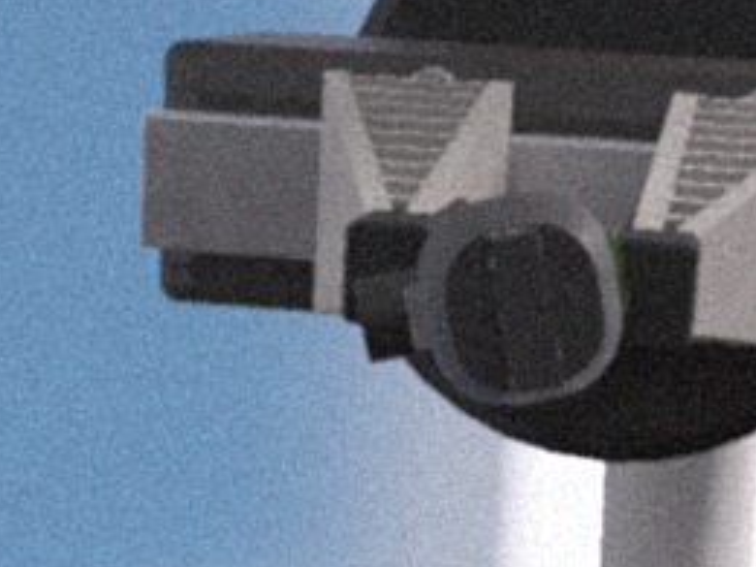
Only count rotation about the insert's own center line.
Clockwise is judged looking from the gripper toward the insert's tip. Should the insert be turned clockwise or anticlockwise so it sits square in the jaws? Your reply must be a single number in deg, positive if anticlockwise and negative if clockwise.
15

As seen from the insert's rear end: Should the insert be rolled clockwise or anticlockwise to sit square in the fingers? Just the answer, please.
anticlockwise
